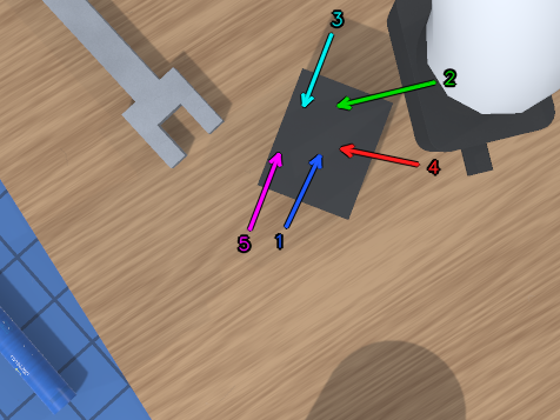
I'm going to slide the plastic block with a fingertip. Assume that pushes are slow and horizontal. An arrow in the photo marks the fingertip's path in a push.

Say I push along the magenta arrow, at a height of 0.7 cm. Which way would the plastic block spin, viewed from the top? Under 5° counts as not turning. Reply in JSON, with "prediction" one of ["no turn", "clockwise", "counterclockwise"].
{"prediction": "clockwise"}
